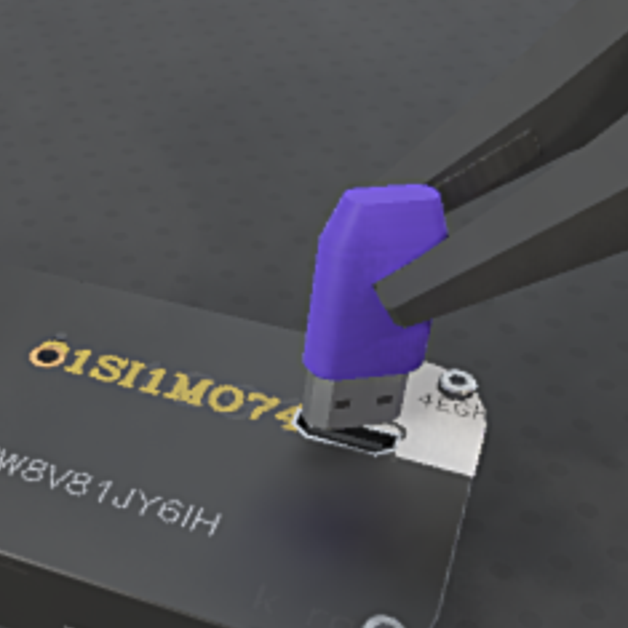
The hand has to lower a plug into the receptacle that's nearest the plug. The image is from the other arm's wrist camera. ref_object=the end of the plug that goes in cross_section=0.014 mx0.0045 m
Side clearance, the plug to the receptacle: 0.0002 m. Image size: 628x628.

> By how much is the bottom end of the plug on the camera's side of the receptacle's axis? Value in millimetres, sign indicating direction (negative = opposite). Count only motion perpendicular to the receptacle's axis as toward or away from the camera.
0.1

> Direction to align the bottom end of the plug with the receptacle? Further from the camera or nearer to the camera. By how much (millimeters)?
further, 0.1 mm

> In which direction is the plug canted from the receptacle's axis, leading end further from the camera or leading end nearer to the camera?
nearer

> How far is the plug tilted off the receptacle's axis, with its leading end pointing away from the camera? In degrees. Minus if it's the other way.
-9

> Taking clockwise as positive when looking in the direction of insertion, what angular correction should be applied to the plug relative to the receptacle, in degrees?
34°

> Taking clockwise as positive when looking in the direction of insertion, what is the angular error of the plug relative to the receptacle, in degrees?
-34°

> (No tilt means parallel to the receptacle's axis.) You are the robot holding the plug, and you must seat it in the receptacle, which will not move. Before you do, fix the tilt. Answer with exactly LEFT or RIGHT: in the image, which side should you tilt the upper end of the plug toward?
RIGHT

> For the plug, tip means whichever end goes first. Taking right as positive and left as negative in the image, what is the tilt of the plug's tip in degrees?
2°
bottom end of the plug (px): [352, 419]
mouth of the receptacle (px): [344, 433]
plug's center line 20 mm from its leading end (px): [374, 292]
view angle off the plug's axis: 59°
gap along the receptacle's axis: 3.0 mm
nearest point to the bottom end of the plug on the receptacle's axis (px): [347, 417]
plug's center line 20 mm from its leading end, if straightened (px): [378, 304]
